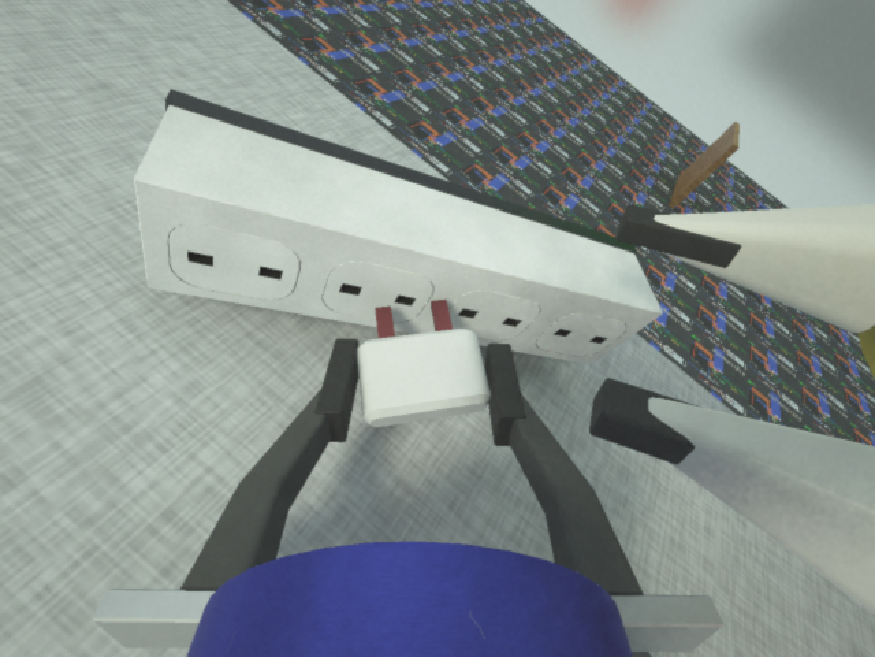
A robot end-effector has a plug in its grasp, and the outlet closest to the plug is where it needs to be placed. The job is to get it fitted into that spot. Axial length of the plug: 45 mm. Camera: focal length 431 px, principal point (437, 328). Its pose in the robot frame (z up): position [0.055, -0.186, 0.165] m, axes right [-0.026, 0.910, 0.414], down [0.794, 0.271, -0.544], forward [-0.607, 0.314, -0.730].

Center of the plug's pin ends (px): (410, 305)
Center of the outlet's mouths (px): (378, 295)
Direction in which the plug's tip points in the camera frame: [-0.17, -0.86, 0.48]
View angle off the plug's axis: 58°
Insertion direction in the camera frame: [-0.09, -0.82, 0.56]
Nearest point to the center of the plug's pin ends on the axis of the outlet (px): (378, 299)
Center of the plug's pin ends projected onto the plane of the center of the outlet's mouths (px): (410, 301)
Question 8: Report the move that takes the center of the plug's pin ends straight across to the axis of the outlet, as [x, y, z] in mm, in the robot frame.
[1.7, -13.1, -0.4]
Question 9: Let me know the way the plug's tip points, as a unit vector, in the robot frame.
[-0.97, -0.24, 0.05]
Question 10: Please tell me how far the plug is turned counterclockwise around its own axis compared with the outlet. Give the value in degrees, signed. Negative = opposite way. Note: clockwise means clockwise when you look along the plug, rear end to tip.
23
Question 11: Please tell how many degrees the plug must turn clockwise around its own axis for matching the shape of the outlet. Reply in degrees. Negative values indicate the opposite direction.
23
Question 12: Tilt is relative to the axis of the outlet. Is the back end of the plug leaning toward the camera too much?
No
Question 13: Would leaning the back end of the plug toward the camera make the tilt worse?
No
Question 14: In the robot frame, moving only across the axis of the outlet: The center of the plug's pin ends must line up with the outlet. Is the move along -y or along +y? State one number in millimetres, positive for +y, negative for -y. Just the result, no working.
-13
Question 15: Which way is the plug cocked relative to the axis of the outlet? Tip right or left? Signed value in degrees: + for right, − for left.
-5
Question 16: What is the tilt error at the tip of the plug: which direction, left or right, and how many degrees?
Left, 5°
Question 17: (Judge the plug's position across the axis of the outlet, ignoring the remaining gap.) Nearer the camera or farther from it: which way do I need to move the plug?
Nearer the camera.
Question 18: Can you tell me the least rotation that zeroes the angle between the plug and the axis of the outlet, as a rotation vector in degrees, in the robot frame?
[0, -3, -6]
